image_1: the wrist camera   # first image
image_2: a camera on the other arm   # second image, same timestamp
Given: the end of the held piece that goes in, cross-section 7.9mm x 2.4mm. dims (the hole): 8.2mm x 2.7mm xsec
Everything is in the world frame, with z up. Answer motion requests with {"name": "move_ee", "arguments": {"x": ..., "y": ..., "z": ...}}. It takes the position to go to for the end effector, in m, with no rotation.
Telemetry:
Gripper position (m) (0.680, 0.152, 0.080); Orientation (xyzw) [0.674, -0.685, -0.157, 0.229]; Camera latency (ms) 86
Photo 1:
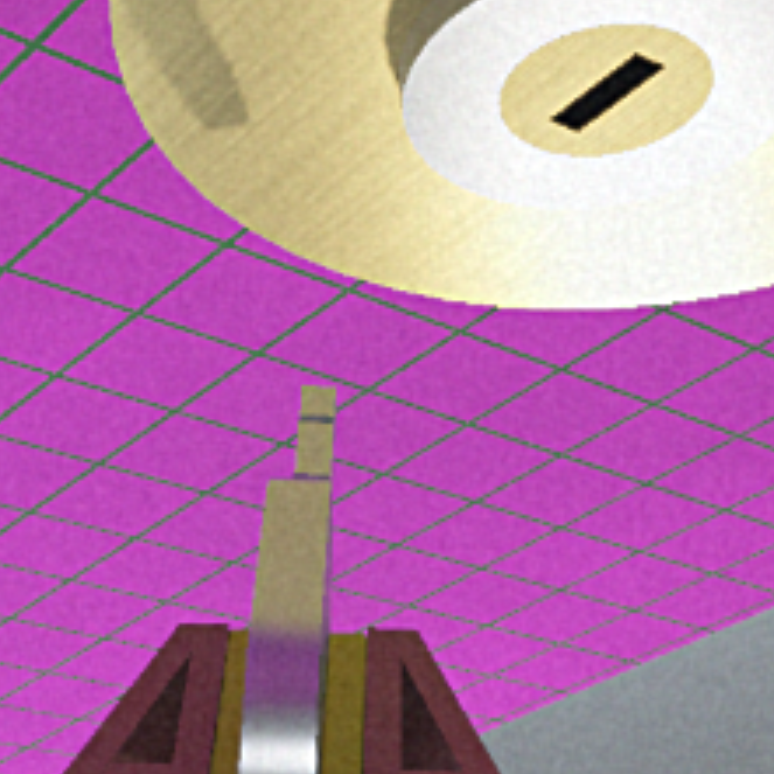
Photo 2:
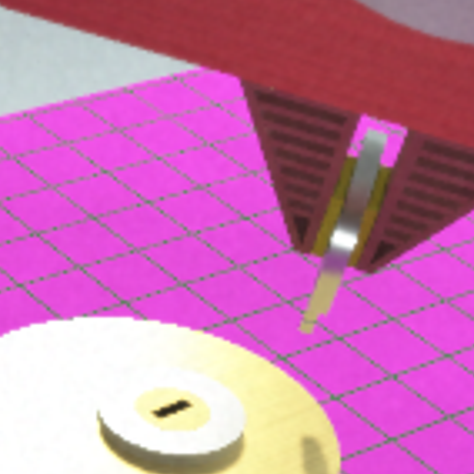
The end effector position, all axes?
(0.680, 0.152, 0.080)

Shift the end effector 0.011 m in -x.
{"name": "move_ee", "arguments": {"x": 0.669, "y": 0.152, "z": 0.080}}
